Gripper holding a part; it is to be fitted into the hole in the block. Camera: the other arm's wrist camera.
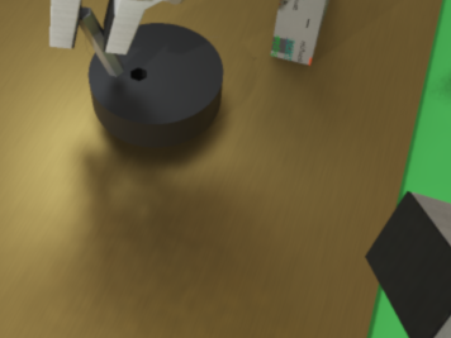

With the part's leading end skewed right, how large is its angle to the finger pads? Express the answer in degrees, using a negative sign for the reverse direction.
31
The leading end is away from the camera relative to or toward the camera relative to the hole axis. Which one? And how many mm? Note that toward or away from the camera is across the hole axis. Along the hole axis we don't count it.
Toward, 1.5 mm
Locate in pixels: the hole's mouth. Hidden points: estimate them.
[138, 74]
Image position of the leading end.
[117, 70]
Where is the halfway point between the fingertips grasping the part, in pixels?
[89, 35]
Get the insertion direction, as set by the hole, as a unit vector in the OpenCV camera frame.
[0.08, 0.65, 0.76]
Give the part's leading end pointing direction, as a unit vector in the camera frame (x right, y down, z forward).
[0.37, 0.59, 0.72]
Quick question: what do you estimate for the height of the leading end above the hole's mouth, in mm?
5.6 mm
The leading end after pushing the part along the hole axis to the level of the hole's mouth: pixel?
[117, 78]
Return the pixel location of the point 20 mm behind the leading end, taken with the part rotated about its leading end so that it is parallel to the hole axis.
[113, 40]
